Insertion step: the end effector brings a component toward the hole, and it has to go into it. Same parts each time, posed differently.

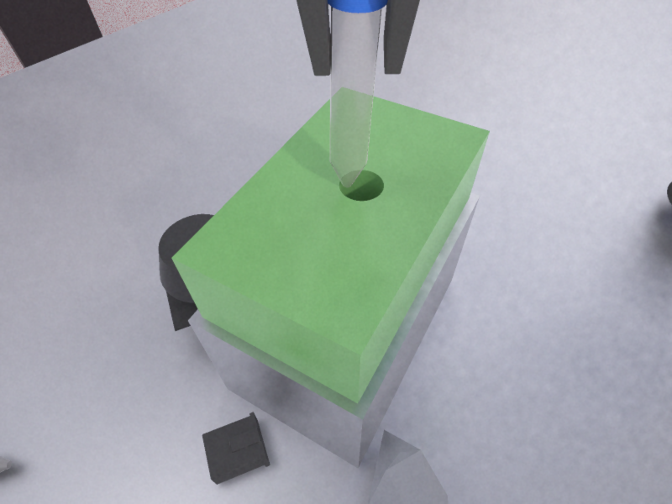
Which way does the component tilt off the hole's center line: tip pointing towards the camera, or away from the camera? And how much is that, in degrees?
Towards, 0.2°

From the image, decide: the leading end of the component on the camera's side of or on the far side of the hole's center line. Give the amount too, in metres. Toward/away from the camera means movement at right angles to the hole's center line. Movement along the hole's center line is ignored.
Camera's side, 0.0021 m

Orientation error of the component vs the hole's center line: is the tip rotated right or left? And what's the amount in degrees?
Left, 2.2°

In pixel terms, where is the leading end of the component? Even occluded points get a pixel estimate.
(347, 184)

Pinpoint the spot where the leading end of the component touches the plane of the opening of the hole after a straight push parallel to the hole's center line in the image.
(347, 189)

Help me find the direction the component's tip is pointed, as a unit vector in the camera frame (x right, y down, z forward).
[-0.02, 0.61, 0.79]

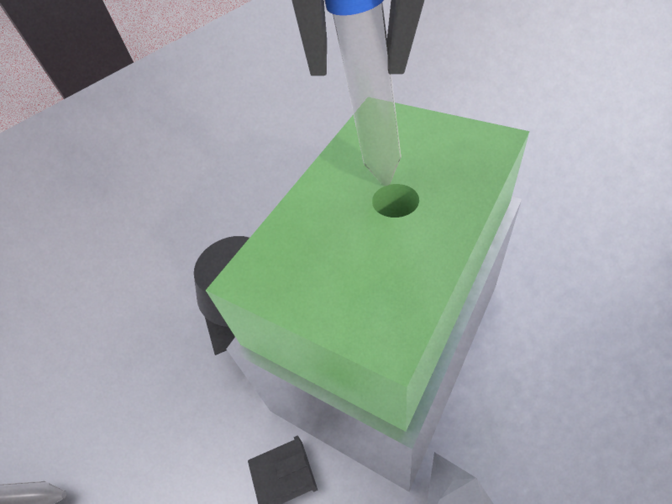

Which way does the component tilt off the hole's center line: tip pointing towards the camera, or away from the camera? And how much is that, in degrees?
0.0°

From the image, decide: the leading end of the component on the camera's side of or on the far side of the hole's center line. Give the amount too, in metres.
Far side, 0.0068 m

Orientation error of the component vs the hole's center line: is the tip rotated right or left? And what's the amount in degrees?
Right, 5.2°

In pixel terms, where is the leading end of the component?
(385, 183)

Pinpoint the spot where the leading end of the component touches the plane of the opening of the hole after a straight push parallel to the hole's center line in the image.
(386, 186)

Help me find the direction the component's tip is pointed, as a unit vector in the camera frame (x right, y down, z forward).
[0.21, 0.60, 0.77]

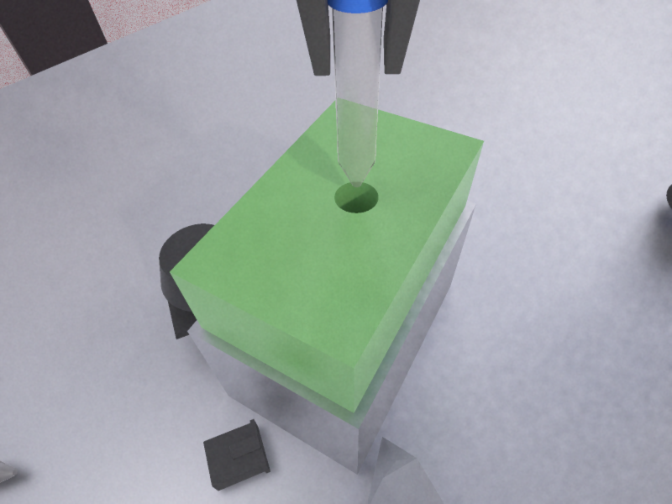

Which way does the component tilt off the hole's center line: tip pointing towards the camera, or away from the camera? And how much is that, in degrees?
0.0°

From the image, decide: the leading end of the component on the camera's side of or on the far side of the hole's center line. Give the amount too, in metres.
0.0000 m

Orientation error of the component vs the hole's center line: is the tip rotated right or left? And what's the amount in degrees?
0.0°

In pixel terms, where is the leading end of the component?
(356, 184)

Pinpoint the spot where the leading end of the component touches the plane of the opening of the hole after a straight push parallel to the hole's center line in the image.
(356, 196)

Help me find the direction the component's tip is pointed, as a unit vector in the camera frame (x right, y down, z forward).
[0.04, 0.61, 0.79]

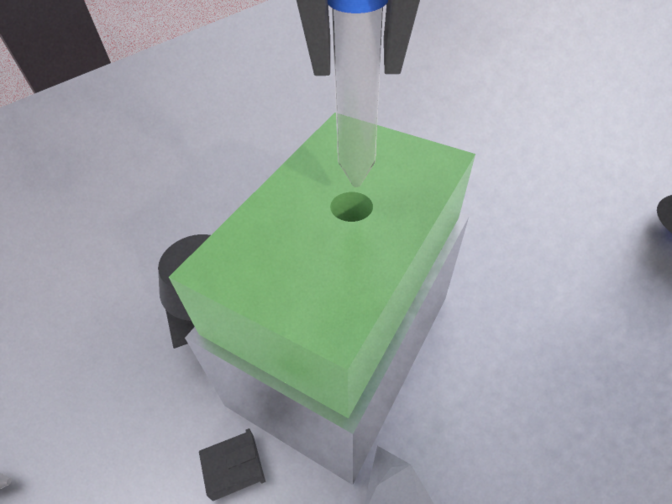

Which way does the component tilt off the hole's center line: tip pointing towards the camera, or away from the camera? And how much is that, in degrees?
Away, 2.4°

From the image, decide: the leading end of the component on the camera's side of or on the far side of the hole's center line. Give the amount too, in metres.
Camera's side, 0.0010 m

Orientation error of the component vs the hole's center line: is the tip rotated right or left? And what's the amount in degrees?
Right, 0.2°

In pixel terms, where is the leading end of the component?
(356, 184)

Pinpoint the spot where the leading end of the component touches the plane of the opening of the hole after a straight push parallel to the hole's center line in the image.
(356, 208)

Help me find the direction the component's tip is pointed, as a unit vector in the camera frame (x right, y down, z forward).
[0.04, 0.61, 0.79]

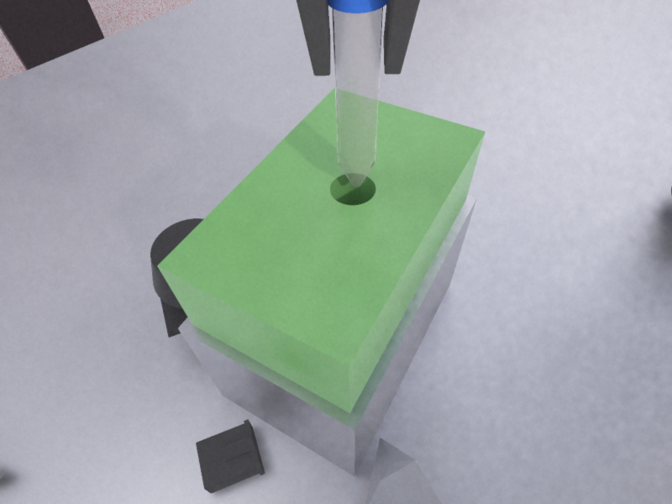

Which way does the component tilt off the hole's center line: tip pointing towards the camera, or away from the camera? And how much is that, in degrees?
0.0°

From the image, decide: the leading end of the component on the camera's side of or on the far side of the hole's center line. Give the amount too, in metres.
Far side, 0.0020 m

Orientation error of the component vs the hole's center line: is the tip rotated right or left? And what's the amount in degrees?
0.0°

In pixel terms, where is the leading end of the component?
(356, 184)

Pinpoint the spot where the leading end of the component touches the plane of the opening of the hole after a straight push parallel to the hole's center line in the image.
(356, 184)

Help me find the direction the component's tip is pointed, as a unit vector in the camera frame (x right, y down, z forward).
[0.04, 0.61, 0.79]

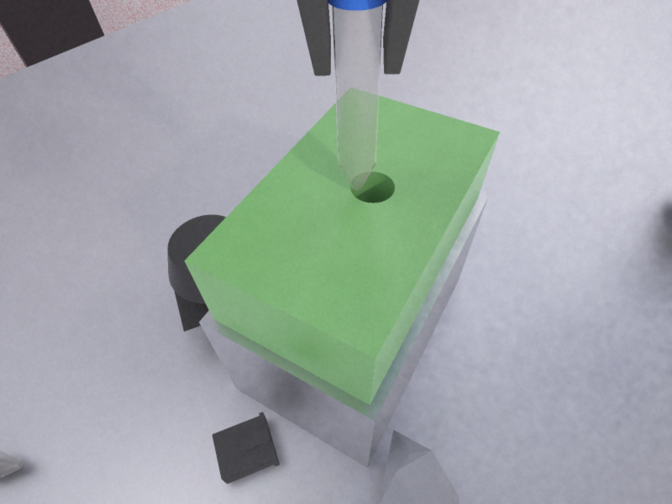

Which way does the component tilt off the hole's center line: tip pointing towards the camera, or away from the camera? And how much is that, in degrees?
Towards, 2.5°

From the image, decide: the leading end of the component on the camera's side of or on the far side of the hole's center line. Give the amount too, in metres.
Camera's side, 0.0033 m

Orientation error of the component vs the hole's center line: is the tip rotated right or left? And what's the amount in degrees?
Right, 0.9°

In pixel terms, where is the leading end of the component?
(356, 187)

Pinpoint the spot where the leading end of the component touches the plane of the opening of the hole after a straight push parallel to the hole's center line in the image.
(356, 193)

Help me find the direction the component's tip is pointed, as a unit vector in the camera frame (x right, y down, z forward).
[0.04, 0.64, 0.77]

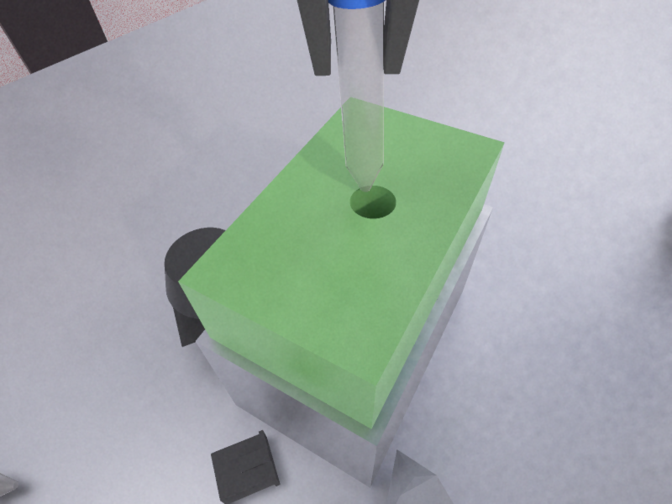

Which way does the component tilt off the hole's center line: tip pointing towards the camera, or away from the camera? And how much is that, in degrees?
Towards, 3.6°

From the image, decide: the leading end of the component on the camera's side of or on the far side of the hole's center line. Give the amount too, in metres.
Far side, 0.0034 m

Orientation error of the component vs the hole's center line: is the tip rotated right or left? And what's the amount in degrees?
Right, 3.0°

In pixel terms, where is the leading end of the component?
(365, 189)

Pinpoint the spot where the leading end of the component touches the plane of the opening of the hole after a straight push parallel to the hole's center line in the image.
(365, 194)

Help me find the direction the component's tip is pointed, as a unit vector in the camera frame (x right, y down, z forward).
[0.08, 0.66, 0.75]

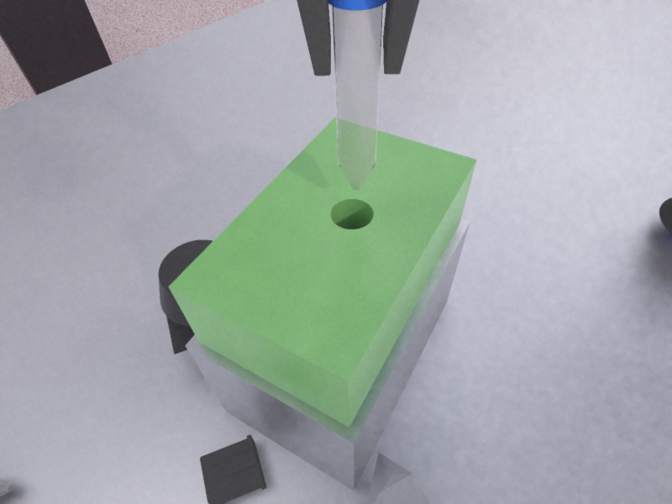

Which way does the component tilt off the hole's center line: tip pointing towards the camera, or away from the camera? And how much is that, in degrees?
0.0°

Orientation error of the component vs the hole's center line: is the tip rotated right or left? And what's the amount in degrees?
Right, 0.1°

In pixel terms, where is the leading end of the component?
(356, 187)

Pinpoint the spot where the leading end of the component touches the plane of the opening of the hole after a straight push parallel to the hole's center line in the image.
(356, 213)

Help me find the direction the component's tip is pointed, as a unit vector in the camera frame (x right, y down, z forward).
[0.04, 0.64, 0.77]
